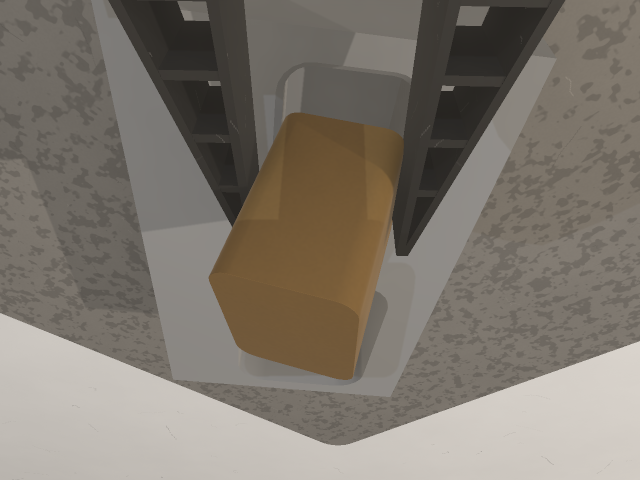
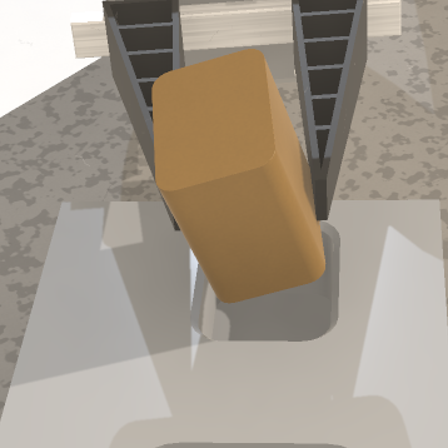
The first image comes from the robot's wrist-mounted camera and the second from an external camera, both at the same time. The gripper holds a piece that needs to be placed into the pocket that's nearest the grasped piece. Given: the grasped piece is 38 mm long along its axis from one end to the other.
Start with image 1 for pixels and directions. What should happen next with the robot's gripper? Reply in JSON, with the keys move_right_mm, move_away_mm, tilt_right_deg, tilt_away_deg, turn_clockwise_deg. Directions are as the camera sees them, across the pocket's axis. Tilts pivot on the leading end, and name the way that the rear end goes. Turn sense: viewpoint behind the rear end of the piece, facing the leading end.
{"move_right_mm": -0.2, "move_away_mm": 0.9, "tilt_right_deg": 15, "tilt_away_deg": -9, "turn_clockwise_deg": 6}

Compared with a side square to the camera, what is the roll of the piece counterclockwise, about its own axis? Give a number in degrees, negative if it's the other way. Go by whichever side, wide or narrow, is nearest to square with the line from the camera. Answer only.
12
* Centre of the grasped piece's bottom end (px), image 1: (341, 180)
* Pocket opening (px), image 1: (340, 151)
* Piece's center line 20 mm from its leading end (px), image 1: (316, 253)
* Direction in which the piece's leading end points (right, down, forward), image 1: [0.28, -0.80, 0.53]
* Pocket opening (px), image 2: (267, 276)
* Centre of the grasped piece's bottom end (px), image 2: (265, 232)
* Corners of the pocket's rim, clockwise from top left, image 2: (210, 223), (333, 222), (330, 336), (194, 335)
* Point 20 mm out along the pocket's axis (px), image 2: (262, 208)
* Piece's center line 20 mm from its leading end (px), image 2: (238, 174)
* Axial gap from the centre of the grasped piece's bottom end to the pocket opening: 12.3 mm
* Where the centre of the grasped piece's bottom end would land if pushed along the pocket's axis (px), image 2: (267, 274)
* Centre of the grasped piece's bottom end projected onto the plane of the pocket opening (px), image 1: (341, 148)

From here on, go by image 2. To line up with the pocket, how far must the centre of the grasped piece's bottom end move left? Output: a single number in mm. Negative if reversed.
0.2
